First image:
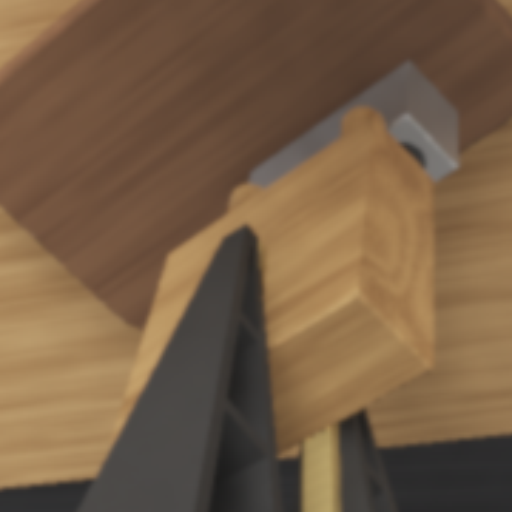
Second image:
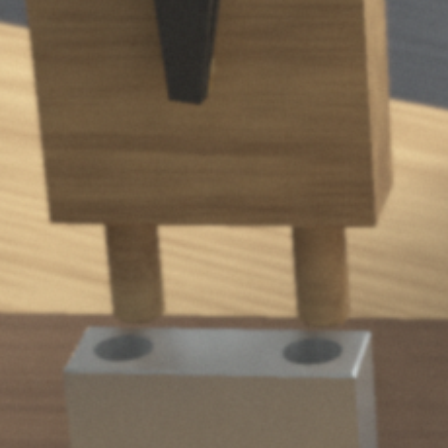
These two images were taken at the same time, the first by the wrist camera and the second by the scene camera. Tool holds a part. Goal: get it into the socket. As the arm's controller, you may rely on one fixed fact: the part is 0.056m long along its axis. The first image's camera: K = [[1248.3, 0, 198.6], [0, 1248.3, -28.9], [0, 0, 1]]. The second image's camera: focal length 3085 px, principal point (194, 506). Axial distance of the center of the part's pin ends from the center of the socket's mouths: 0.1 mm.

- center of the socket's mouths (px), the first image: (344, 200)
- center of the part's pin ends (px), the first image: (306, 162)
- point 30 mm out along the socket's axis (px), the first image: (331, 319)
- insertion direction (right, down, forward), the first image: [0.17, -0.41, 0.90]
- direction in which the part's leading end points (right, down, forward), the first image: [0.17, -0.41, 0.90]
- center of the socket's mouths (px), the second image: (217, 349)
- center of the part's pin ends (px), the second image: (231, 316)
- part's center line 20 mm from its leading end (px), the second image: (219, 172)
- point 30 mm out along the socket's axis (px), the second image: (198, 126)
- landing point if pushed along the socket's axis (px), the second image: (231, 317)
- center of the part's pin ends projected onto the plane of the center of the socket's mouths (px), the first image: (306, 161)
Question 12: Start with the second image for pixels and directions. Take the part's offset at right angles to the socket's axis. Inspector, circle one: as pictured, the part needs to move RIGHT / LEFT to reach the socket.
Left
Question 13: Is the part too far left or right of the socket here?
right
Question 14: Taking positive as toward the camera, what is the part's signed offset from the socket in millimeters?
-9.3 mm
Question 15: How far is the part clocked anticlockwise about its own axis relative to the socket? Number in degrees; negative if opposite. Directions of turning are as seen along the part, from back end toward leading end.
-1
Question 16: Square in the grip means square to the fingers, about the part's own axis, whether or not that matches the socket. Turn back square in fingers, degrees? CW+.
+6°
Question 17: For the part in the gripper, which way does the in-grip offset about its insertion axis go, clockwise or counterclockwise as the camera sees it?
counterclockwise
